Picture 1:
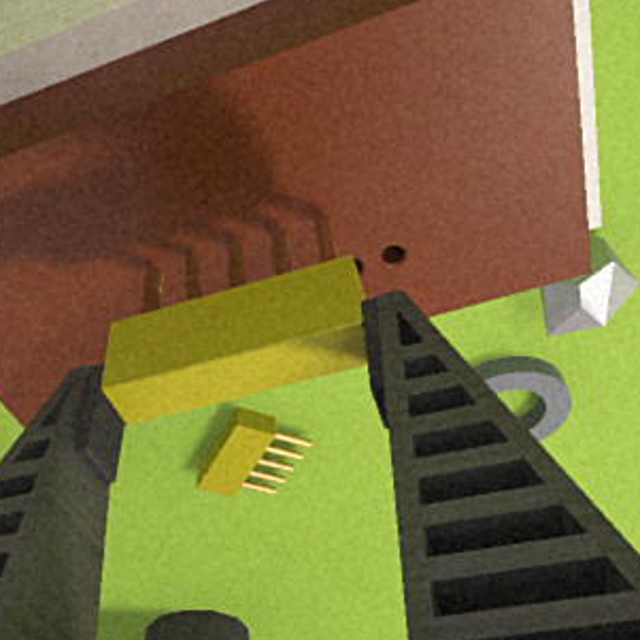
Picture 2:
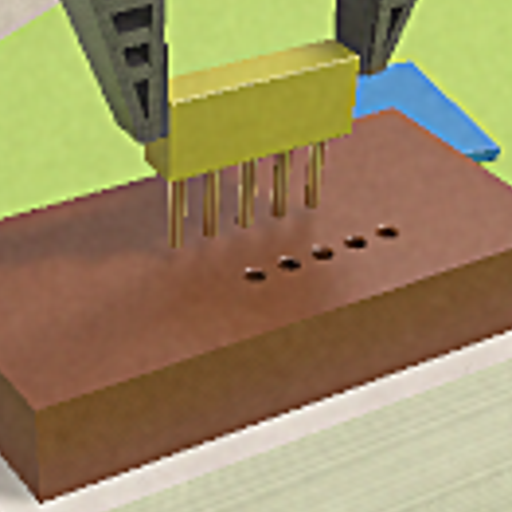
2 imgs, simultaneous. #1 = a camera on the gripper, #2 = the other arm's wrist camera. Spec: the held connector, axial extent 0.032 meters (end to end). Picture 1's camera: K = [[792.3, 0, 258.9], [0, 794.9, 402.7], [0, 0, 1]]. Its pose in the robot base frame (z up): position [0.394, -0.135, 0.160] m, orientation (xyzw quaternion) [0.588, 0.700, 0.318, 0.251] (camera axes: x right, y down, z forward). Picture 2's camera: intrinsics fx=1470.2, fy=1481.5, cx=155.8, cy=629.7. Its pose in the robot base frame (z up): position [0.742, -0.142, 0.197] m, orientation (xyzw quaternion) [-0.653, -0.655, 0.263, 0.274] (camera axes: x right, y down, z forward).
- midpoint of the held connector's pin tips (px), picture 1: (236,249)
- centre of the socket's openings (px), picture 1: (310,281)
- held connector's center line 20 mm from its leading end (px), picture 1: (236,325)
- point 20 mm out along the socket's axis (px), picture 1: (317,356)
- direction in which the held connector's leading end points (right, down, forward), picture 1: [-0.02, -0.74, 0.67]
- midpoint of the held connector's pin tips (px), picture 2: (245,223)
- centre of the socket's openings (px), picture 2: (322,252)
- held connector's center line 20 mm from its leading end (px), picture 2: (251,128)
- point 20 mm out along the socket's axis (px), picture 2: (332,157)
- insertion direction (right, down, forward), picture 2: [-0.02, 0.70, 0.71]
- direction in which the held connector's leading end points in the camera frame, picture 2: [-0.02, 0.70, 0.71]
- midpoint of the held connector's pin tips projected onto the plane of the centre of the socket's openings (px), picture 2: (244,233)
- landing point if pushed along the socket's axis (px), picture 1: (236,241)
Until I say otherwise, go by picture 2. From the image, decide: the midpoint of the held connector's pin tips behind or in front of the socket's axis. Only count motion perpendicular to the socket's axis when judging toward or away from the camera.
behind
